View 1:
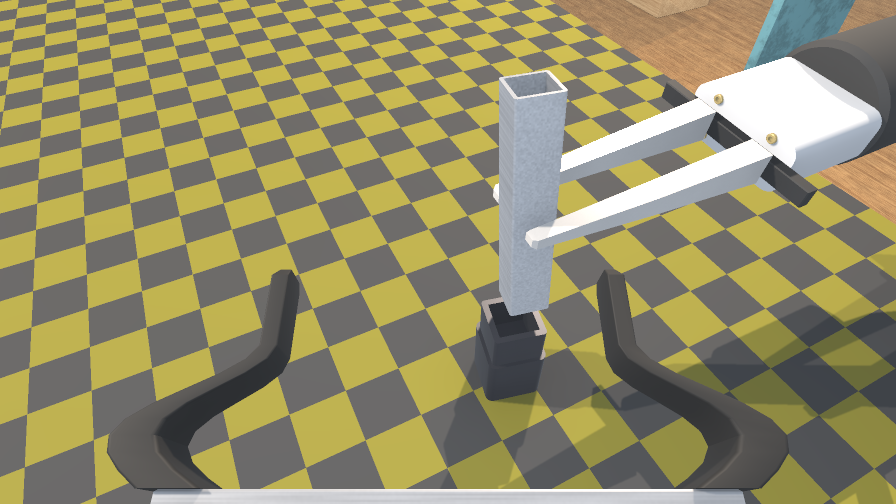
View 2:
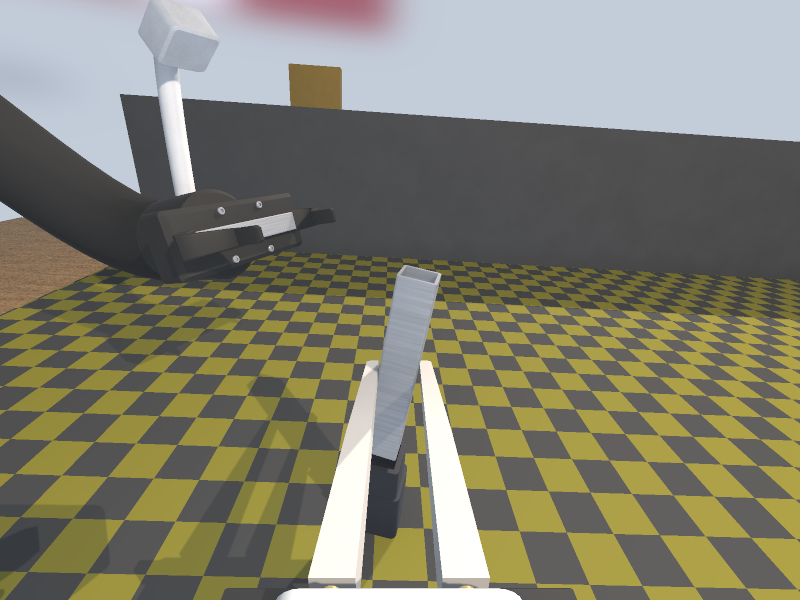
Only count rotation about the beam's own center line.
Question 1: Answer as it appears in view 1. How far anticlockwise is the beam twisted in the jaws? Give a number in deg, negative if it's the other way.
-13
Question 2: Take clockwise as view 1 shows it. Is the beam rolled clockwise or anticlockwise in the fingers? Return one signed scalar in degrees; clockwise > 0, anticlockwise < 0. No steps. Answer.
13
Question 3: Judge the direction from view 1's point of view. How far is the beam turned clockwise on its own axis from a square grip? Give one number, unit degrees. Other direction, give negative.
13
